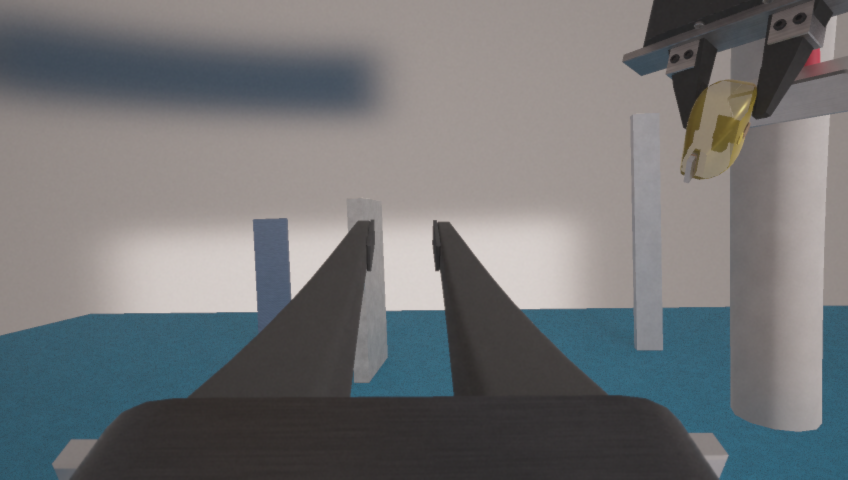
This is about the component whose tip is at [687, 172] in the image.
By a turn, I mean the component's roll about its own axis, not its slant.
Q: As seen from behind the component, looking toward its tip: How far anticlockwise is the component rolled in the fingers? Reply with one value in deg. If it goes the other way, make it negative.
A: +29

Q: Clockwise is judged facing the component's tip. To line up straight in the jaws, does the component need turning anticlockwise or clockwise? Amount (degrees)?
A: Anticlockwise, 29°

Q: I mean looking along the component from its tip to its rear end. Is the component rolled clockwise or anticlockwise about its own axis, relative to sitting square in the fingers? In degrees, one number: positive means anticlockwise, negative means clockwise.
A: -29
